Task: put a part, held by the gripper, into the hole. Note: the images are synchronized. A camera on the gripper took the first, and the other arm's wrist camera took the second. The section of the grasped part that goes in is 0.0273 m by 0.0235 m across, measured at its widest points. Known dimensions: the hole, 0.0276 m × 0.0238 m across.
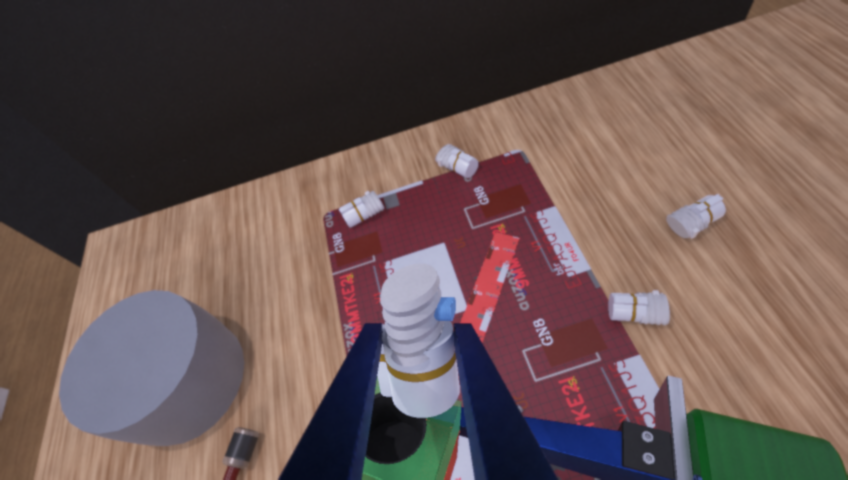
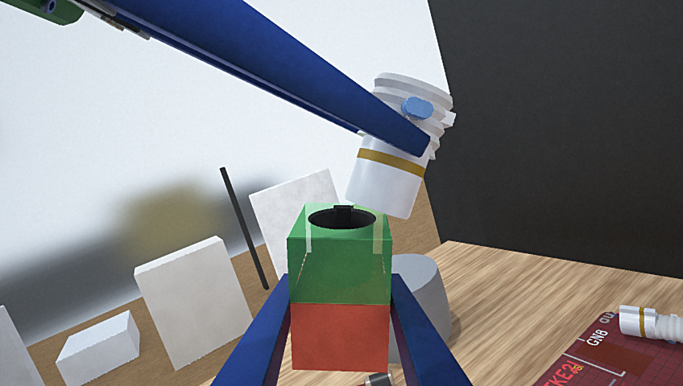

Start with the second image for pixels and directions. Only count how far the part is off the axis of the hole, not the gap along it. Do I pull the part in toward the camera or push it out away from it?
Push it out away from the camera, 9 mm.

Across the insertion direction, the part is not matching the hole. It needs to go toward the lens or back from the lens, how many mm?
Back from the lens, 9 mm.

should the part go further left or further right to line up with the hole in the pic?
further left

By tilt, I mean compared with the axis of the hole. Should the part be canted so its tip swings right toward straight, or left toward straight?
Right

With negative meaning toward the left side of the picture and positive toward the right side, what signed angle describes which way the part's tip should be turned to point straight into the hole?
+18°

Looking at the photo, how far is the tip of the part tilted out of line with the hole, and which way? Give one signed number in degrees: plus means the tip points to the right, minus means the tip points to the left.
-18°

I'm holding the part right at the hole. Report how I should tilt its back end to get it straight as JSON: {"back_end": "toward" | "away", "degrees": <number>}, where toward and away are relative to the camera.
{"back_end": "toward", "degrees": 13}

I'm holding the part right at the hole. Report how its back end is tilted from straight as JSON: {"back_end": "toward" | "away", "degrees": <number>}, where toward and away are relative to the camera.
{"back_end": "away", "degrees": 13}

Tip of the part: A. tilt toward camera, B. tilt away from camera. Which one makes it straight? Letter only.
B
